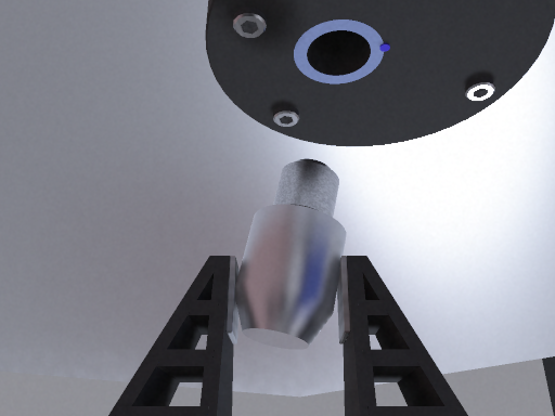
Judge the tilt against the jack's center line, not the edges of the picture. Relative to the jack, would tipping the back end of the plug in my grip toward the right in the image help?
Yes
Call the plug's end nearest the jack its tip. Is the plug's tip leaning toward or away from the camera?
It's leaning away from the camera.
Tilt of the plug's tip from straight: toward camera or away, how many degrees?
Away, 2°
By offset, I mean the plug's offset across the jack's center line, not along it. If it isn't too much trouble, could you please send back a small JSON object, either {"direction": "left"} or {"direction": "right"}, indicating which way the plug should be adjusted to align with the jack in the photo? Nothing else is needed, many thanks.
{"direction": "right"}
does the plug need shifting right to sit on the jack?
yes
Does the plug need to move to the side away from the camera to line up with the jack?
No
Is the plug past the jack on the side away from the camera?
Yes
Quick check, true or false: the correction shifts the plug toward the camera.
True
